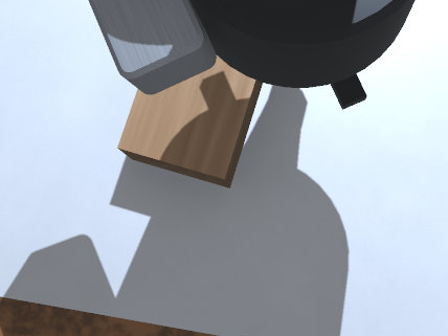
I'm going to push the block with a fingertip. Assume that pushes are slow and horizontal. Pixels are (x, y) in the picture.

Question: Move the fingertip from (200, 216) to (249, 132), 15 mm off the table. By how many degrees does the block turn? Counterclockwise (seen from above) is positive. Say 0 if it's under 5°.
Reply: 39
